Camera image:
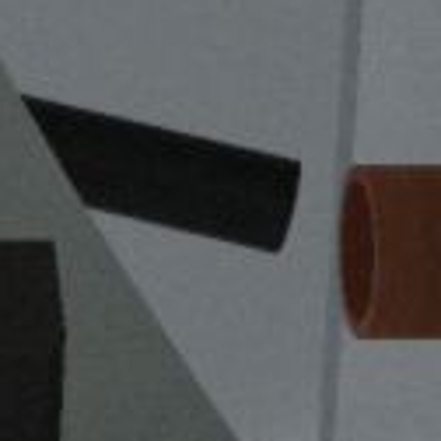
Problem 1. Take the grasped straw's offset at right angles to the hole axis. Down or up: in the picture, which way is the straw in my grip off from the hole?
up

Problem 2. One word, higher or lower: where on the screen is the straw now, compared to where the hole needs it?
higher

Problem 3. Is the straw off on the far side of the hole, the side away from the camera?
Yes

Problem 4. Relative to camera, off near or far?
Far

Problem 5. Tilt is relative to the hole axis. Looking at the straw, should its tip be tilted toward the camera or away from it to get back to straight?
away

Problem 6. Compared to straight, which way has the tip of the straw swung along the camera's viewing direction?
Toward the camera

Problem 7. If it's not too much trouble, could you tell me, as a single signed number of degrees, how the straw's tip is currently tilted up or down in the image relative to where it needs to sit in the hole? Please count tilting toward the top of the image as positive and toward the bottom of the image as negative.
-14°
